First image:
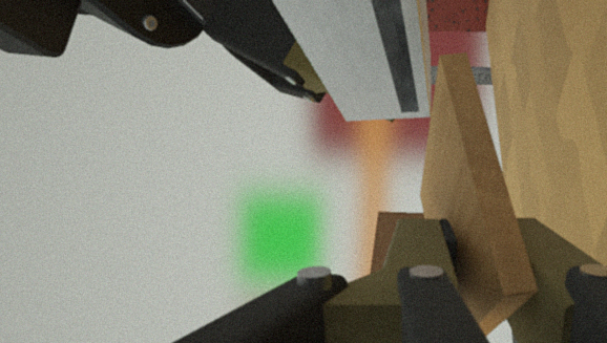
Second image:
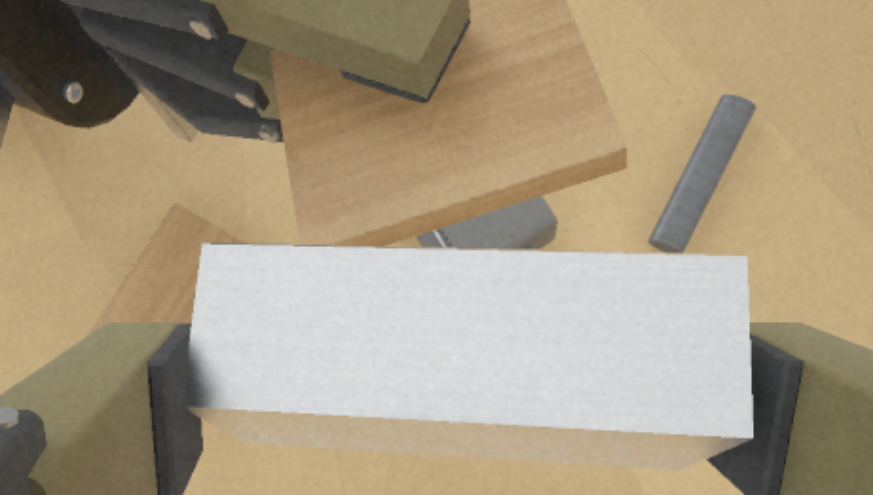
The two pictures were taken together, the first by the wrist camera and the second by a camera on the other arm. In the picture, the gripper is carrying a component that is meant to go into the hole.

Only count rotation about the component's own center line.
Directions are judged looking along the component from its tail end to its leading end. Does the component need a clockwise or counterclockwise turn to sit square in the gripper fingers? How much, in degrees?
3° counterclockwise
